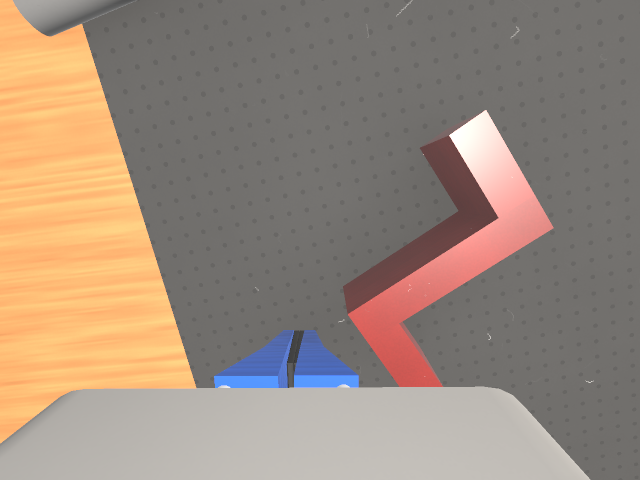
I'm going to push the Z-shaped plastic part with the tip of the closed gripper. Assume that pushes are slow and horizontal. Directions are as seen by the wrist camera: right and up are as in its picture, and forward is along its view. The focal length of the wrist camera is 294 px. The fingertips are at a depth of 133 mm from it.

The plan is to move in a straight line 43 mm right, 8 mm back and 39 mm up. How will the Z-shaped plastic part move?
It slides, and turns clockwise by about 15° (seen from above).
